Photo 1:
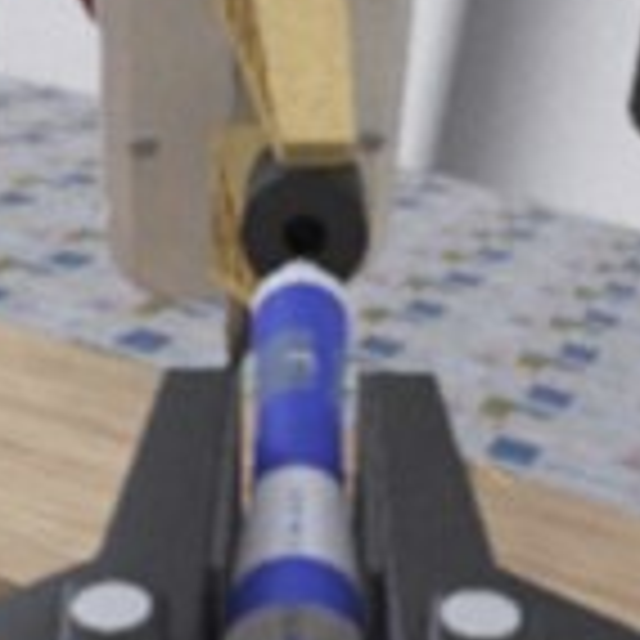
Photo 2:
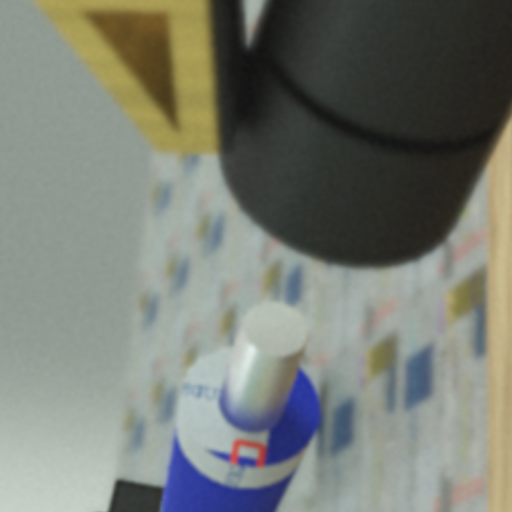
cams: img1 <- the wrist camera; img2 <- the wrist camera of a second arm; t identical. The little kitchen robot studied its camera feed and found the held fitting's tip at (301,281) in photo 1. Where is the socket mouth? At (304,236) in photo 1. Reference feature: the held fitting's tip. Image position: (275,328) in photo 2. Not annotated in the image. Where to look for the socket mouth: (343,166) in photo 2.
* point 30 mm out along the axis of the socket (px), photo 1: (303,321)
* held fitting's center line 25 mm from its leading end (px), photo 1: (300,379)
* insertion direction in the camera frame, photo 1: [0.06, -0.46, 0.88]
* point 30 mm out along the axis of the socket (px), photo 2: (232,432)
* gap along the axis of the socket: 17.2 mm
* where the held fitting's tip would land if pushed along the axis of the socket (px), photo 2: (344,164)
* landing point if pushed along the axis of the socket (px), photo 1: (302,236)
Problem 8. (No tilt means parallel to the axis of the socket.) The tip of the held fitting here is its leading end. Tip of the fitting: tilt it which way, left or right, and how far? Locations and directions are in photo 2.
2.9° to the right
